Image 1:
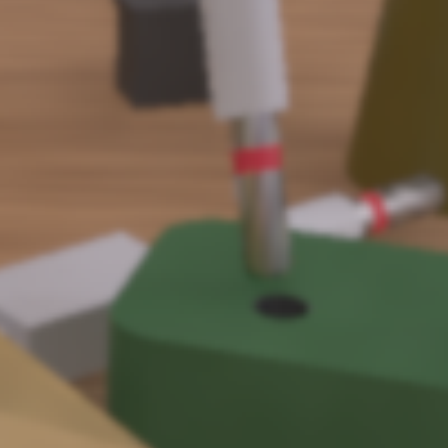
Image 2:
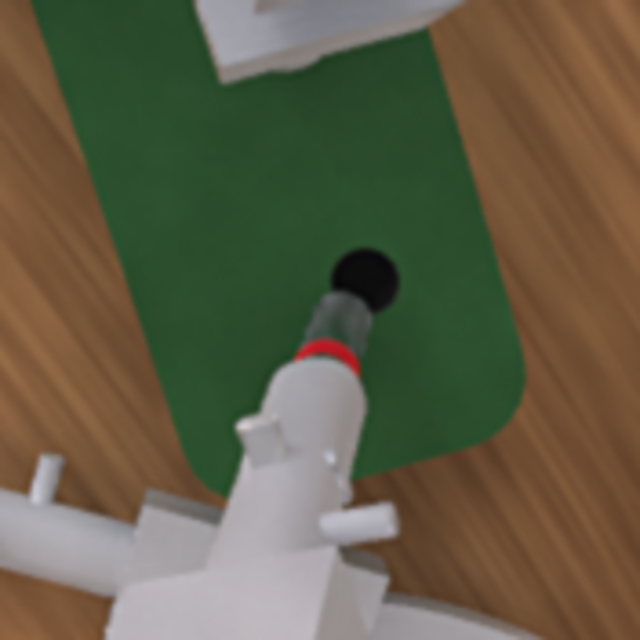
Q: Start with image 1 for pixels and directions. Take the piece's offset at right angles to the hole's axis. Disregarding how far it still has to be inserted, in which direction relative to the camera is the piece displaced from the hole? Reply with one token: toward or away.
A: away
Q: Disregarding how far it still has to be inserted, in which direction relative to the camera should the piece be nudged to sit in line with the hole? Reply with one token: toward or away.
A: toward
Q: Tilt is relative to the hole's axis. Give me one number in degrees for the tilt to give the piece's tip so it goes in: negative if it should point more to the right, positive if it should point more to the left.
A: +11.4°
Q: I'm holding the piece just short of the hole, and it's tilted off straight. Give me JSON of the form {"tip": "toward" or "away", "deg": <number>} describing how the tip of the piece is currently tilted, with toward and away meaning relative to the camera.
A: {"tip": "toward", "deg": 18.3}
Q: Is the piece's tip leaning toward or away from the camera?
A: It's leaning toward the camera.
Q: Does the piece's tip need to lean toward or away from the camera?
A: It needs to lean away from the camera.
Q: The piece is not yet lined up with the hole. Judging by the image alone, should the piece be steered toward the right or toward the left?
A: Toward the right
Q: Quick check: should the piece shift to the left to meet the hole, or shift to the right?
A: It should shift to the right.
